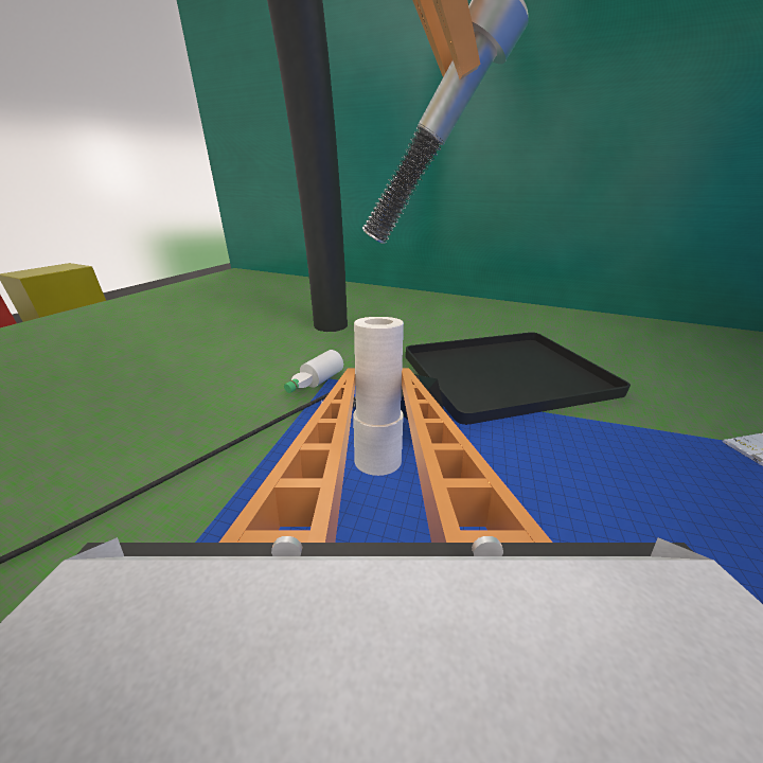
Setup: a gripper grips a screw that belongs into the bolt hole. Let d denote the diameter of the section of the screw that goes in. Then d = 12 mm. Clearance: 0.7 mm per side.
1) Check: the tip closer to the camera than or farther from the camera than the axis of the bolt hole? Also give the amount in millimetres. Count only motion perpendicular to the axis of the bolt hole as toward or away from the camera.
0.0 mm

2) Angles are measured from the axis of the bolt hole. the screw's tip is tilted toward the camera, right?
no

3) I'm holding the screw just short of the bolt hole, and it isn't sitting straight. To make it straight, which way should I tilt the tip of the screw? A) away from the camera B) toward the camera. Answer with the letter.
B

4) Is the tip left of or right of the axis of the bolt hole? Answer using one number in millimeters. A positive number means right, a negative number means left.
-2.3
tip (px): [373, 236]
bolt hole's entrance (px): [378, 321]
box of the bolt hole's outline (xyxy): [364, 318, 393, 325]
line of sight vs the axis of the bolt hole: 77.2°
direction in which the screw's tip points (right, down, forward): [-0.52, 0.70, 0.49]
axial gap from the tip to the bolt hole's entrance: 36.9 mm
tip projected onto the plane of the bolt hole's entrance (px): [373, 321]
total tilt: 33.2°
